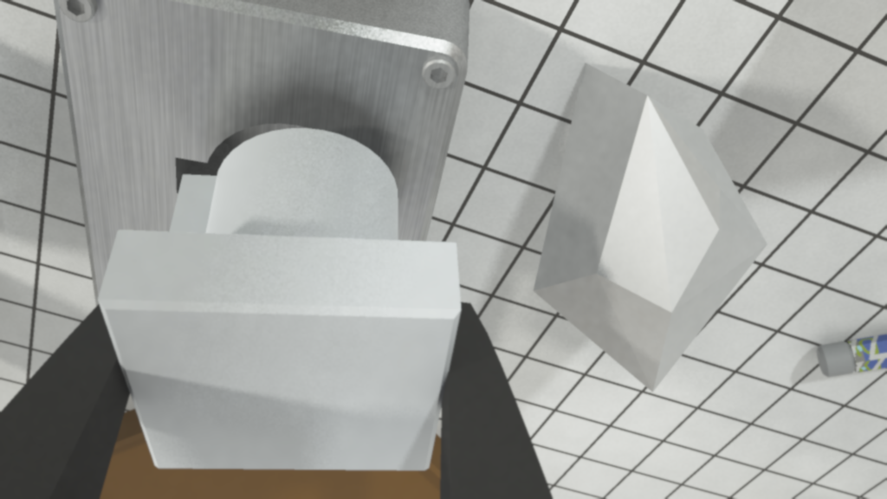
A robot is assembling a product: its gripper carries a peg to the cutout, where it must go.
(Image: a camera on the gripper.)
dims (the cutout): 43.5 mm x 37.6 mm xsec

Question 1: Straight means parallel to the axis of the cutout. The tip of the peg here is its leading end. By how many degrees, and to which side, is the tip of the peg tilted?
6.5° to the left

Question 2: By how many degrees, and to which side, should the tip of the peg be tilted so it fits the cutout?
6.5° to the right

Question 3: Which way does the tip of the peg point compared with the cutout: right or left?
Left

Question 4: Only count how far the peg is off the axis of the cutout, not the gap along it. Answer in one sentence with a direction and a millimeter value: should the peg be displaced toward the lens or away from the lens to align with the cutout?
It should be displaced 7.4 mm away from the lens.

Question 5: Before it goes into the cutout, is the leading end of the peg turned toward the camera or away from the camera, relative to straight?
toward

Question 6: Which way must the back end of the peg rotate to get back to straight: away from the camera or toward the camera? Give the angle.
Toward the camera, 4.7°

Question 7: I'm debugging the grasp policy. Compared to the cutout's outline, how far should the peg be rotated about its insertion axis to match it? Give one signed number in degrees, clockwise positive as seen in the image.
4.9°

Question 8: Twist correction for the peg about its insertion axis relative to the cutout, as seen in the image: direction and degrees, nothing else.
clockwise 4.9°

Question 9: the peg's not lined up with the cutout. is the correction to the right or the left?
to the left

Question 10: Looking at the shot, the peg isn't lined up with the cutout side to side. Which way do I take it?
Left
